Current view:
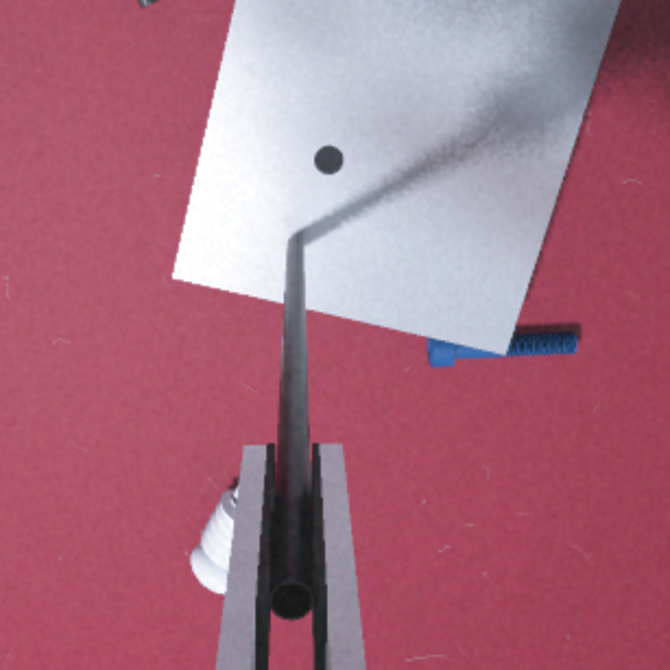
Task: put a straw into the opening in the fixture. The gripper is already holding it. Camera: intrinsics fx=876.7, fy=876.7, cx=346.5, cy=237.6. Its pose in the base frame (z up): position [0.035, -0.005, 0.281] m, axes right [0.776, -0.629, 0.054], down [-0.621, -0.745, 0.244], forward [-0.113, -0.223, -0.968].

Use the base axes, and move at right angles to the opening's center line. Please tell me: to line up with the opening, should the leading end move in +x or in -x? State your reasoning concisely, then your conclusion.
Move right ≈ 9.7 mm, along [0.78, -0.63, 0.00]
Move down in the image ≈ -23.5 mm, along [-0.63, -0.78, 0.00]
x: 9.7 × 0.78 + -23.5 × -0.63 = 22.4 mm
Final answer: +x
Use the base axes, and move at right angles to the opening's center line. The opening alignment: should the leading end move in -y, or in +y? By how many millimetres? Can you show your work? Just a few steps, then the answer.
Move right ≈ 9.7 mm, along [0.78, -0.63, 0.00]
Move down in the image ≈ -23.5 mm, along [-0.63, -0.78, 0.00]
y: 9.7 × -0.63 + -23.5 × -0.78 = 12.2 mm
Final answer: +y, 12.2 mm
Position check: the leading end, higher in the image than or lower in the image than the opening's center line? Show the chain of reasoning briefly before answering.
Leading end at (295, 244), opening at (328, 160)
Gap along the axis ≈ 2.4 mm
Pushed straight in, it lands at (295, 242)
Its miss has a component of 81.6 px down in the image
Scale that way ≈ 3.47 px/mm
Offset = 81.6 / 3.47 = 23.5 mm
Final answer: Lower
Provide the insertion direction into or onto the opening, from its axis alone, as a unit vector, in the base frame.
[0.00, 0.00, -1.00]
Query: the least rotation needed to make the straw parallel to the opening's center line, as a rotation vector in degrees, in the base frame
[0, 0, 0]
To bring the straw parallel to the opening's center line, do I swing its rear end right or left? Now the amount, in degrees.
0°
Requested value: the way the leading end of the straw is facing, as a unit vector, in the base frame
[0.00, 0.00, -1.00]
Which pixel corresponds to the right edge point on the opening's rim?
(343, 160)
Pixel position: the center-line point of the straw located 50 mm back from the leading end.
(294, 299)
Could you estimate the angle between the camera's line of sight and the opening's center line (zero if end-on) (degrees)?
9°
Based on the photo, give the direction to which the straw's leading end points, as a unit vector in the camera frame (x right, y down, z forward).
[-0.05, -0.24, 0.97]
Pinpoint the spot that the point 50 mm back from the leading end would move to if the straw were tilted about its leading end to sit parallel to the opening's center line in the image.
(294, 299)
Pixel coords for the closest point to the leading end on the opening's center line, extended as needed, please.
(329, 161)
